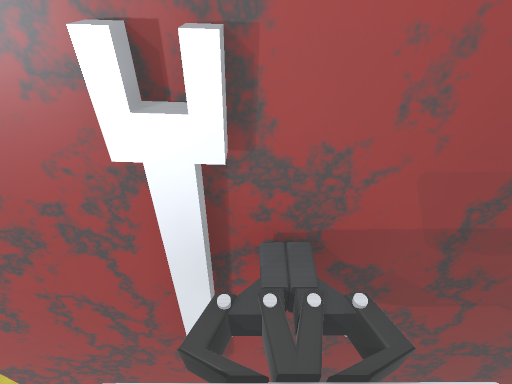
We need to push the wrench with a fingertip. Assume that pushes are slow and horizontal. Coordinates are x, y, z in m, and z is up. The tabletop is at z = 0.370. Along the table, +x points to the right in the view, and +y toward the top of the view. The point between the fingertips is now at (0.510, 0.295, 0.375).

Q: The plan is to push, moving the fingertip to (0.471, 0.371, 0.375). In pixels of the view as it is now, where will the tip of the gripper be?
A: (147, 61)

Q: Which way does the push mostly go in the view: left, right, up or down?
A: up

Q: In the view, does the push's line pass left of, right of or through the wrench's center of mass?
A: Right of it

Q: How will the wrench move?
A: It slides, and turns counterclockwise by about 15° (seen from above).
